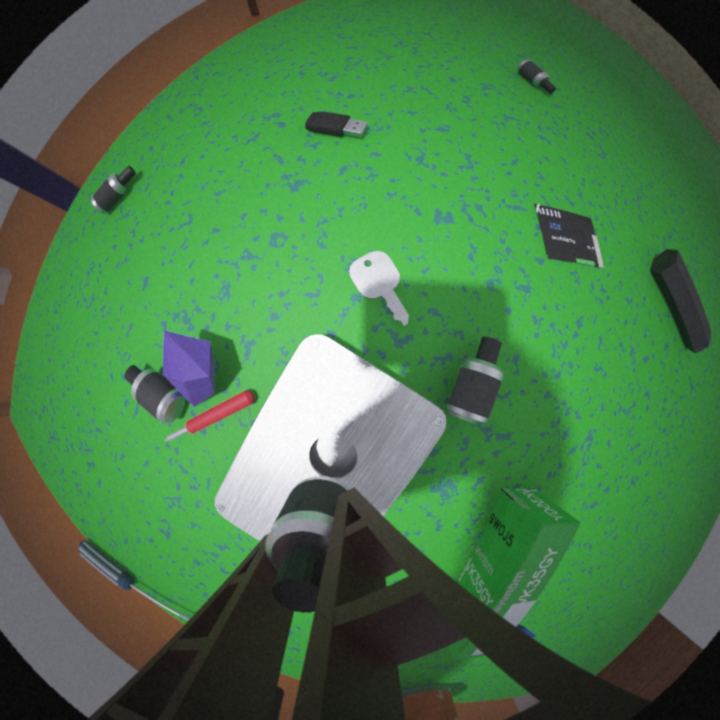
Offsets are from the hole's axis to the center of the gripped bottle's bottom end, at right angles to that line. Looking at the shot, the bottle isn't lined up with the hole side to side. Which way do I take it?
Left
